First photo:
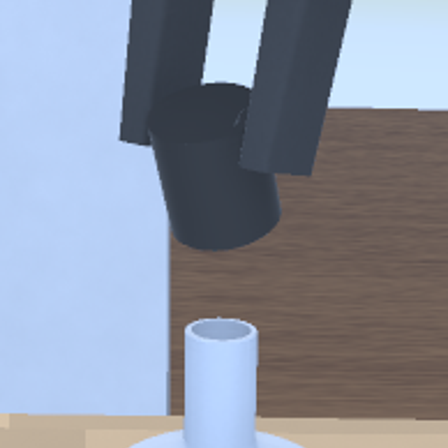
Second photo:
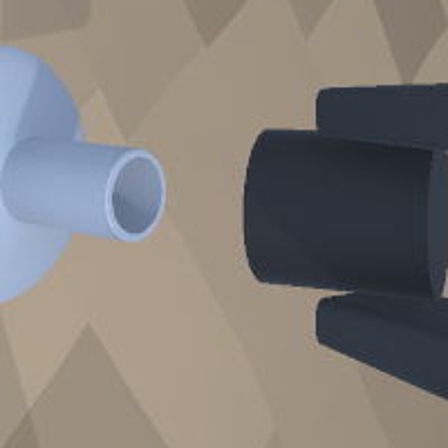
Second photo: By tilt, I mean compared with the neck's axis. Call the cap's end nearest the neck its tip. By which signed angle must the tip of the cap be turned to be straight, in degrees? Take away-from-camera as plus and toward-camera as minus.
+19°
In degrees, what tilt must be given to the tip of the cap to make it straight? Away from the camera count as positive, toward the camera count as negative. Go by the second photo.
+19°
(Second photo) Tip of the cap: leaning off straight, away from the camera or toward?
Toward
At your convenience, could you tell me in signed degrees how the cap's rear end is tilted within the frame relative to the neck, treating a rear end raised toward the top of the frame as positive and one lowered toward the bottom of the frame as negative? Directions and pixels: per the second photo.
+4°
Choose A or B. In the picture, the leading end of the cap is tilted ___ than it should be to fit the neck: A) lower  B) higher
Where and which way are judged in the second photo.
A
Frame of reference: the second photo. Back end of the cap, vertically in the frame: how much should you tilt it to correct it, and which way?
4°, down
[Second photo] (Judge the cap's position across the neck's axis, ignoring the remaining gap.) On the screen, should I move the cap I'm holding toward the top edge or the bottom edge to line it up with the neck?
bottom
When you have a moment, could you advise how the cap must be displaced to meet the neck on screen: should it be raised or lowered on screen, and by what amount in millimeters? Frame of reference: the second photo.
Lowered, 0.9 mm
